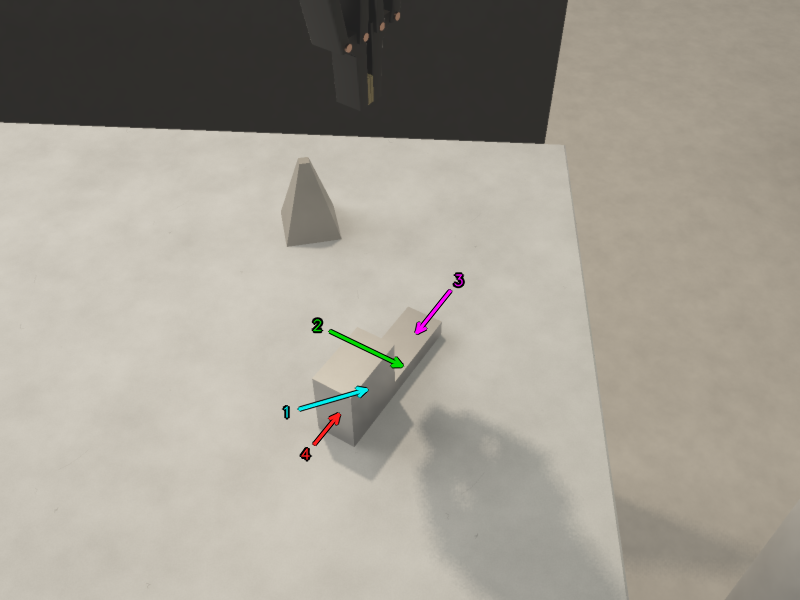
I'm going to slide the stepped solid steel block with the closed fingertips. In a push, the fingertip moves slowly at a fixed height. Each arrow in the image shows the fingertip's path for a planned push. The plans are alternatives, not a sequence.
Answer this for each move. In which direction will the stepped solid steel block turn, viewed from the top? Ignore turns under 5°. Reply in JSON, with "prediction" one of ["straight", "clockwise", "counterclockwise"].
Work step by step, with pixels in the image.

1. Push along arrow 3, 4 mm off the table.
Center of mass: (368, 376)
Path: (450, 291) to (417, 332)
The line of the push goes through the center of mass.
That leaves almost no lever to turn it.
Answer: {"prediction": "straight"}

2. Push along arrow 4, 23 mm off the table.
Center of mass: (368, 376)
Path: (314, 443) to (338, 414)
Looking along the push, its line passes 1 mm right of the center of mass.
That leaves almost no lever to turn it.
Answer: {"prediction": "straight"}
